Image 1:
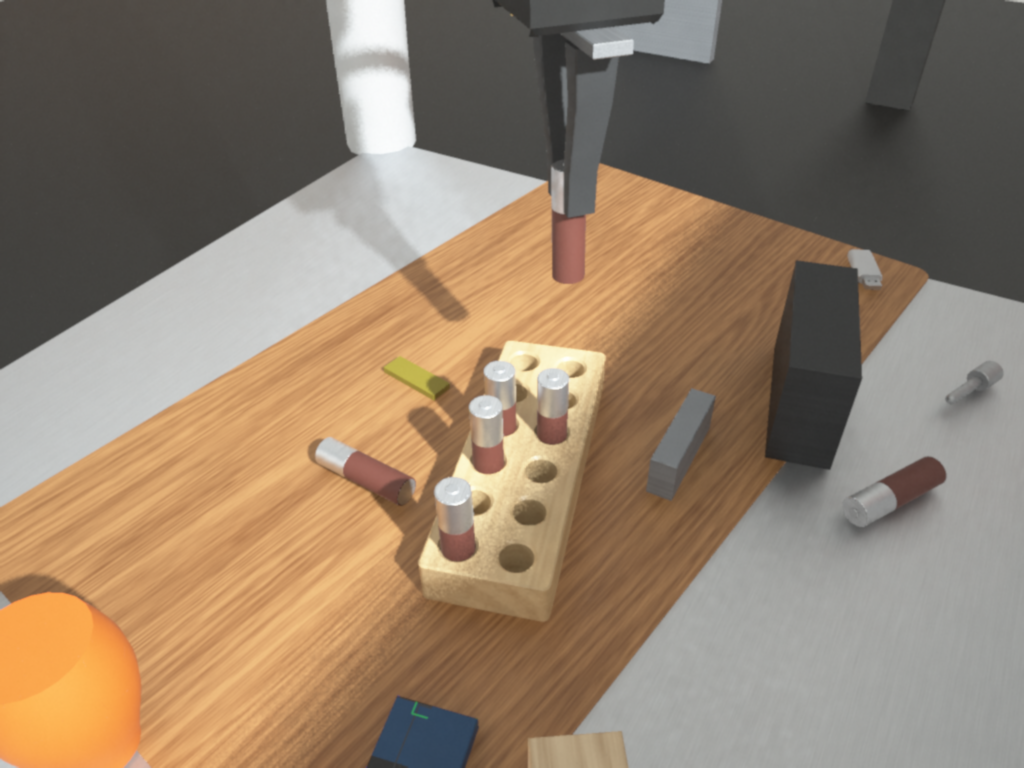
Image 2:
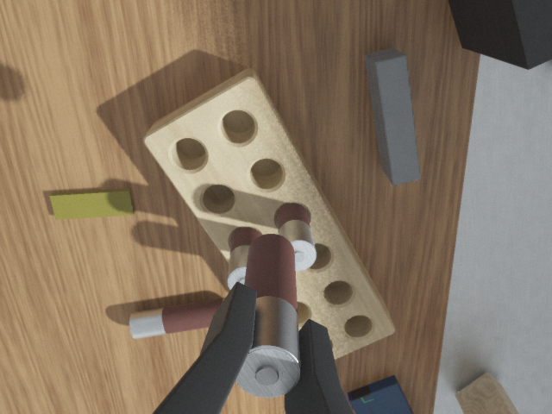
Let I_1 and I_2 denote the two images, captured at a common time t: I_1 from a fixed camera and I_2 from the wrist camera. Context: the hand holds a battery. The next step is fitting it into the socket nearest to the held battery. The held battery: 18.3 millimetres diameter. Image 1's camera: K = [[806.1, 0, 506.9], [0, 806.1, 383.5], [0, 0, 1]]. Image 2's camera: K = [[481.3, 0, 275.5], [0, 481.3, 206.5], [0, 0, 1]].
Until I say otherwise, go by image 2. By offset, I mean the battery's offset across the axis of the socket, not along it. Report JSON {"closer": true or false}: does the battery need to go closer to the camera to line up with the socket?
{"closer": false}

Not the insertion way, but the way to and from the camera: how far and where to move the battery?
2.3 mm farther from the camera

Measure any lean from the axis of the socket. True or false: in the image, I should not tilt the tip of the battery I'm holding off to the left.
False

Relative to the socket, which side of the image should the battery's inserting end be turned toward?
Left

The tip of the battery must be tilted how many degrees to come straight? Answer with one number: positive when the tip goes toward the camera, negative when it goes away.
+1.6°
